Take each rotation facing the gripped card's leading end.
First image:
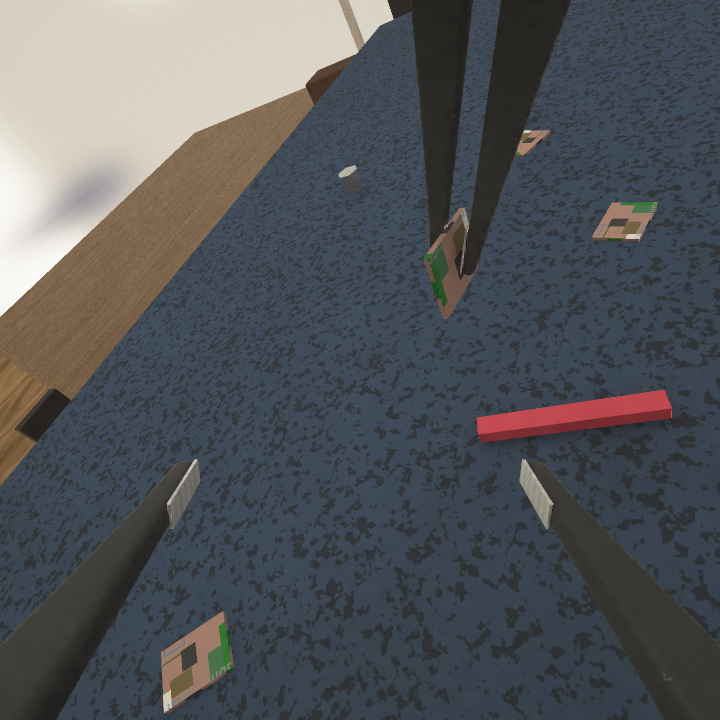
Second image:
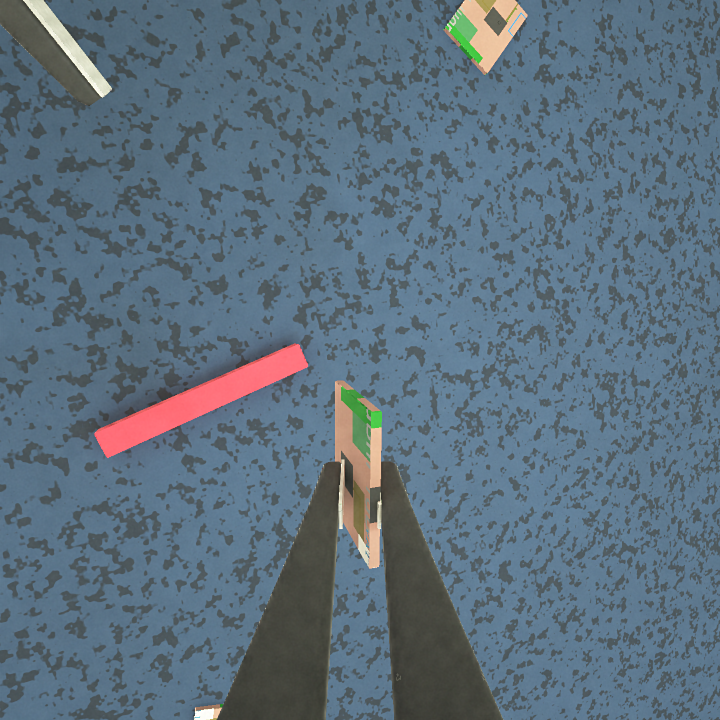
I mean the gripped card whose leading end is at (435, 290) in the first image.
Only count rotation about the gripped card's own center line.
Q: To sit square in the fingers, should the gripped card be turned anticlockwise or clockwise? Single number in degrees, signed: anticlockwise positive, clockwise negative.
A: -19
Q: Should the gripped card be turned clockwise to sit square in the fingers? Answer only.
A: Yes
